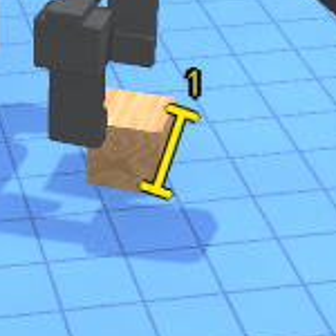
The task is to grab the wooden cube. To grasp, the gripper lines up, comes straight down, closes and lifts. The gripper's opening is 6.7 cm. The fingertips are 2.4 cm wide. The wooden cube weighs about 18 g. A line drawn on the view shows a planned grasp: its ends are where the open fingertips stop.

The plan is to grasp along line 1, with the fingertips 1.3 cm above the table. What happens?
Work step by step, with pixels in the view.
Open fingertips: (156, 190) and (182, 112)
Way in: clear.
The fingers overlap it by 1.9 cm from their tips.
Width at the pads: 3.0 cm
Once gripped, the pads press on it head-on.
Weight: about 18 g
Center of mass: (131, 141), 1.3 cm horizontally from the middle of where it's gripped
The pads can hold that.
Answer: It's held firmly, and lifts cleanly.
